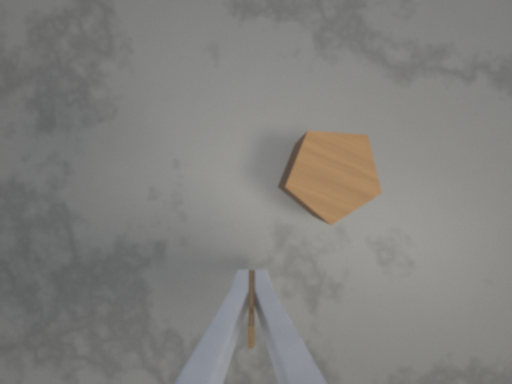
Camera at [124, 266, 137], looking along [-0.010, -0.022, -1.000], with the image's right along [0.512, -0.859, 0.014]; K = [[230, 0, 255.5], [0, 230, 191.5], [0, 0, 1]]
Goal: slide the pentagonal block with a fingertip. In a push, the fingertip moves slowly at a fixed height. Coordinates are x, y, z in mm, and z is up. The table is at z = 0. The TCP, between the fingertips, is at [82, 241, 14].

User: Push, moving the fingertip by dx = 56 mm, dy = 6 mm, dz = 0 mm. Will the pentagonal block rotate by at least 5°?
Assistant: Yes

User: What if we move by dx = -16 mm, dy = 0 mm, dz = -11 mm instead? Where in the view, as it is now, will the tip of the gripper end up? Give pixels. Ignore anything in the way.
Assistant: [238, 293]

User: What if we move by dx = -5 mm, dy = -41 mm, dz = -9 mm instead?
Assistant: [308, 315]
